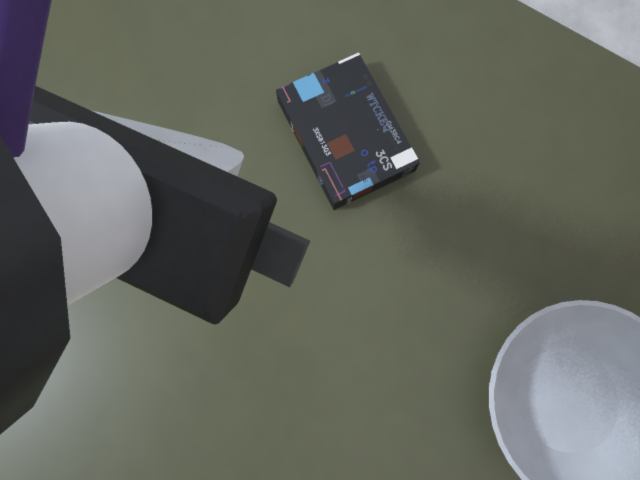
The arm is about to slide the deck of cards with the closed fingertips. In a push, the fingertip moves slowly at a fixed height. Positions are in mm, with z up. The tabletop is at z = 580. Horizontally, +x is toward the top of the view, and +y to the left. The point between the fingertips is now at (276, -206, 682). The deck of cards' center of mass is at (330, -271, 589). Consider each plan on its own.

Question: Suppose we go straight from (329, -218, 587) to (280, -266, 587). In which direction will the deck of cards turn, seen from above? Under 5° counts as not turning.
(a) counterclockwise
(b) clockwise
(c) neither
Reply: a

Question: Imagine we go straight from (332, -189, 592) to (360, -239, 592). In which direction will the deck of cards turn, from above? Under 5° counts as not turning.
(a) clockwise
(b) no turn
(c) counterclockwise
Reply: a

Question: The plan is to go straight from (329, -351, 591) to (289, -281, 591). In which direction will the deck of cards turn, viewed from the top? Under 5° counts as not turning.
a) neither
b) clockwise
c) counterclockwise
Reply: b

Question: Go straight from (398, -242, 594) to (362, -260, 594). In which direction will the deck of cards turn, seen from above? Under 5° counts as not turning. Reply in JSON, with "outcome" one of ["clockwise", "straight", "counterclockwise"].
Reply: {"outcome": "straight"}

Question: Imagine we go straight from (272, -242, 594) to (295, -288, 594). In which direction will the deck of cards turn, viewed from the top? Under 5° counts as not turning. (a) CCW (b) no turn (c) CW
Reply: a

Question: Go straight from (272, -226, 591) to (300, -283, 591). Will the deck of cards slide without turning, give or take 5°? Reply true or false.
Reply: false

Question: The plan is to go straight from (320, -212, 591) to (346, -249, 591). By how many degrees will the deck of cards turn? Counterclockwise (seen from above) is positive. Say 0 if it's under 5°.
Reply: -20

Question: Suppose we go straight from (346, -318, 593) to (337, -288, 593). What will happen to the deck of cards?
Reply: It slides along with almost no turn.

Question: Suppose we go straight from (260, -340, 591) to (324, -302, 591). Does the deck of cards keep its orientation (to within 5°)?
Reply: No

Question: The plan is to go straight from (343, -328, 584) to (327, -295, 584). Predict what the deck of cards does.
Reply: It slides, and turns clockwise by about 25° (seen from above).

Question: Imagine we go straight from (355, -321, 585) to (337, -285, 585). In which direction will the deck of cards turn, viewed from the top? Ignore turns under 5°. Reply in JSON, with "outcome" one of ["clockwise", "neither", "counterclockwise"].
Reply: {"outcome": "neither"}

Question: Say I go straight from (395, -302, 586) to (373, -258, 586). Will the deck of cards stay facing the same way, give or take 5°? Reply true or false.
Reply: false

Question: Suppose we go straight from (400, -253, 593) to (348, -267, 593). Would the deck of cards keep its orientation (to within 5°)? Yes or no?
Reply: Yes
